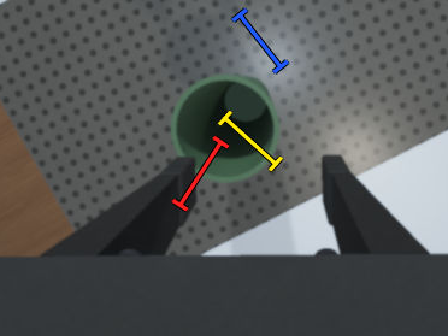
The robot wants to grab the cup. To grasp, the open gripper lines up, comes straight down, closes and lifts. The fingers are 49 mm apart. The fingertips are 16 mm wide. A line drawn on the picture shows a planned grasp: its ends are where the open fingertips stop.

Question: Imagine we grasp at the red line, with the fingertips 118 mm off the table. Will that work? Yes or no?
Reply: No
